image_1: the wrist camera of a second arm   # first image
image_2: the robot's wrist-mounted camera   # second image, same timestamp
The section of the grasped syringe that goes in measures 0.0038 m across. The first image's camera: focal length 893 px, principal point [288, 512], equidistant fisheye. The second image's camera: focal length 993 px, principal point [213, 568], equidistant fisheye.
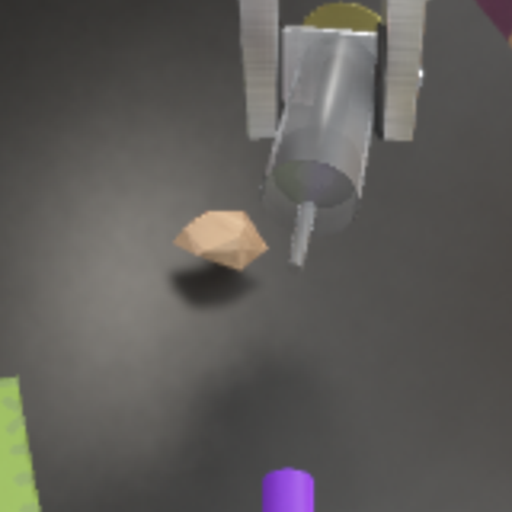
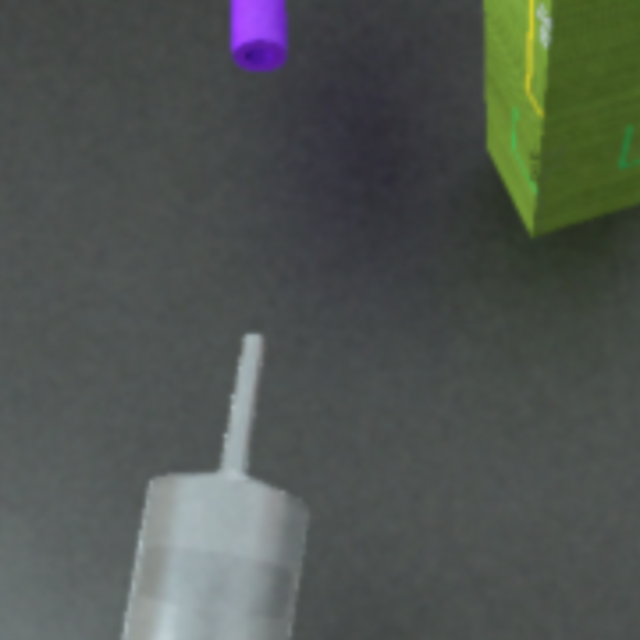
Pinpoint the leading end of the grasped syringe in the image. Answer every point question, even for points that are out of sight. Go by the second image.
[255, 337]
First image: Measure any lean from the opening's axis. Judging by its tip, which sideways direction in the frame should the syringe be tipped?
Right
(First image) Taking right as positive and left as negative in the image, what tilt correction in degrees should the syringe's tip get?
9°
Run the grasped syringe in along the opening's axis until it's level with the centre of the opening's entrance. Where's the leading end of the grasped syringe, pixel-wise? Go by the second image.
[252, 55]
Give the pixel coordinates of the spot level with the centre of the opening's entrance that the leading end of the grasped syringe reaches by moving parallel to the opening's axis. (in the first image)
[295, 482]
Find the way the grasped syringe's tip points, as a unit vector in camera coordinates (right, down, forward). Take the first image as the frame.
[-0.15, 0.85, -0.51]
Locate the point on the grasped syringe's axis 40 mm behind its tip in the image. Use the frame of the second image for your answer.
[209, 619]
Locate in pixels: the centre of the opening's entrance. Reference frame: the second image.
[259, 56]
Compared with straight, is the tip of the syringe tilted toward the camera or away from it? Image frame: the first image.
The tip is tilted 2° toward the camera.
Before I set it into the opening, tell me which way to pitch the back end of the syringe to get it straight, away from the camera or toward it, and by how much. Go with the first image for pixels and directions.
Toward the camera by 2°
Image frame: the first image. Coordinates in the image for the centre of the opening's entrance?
[288, 482]
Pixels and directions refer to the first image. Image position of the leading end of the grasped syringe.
[294, 269]
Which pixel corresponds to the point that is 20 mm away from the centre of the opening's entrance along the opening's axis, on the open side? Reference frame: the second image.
[261, 156]
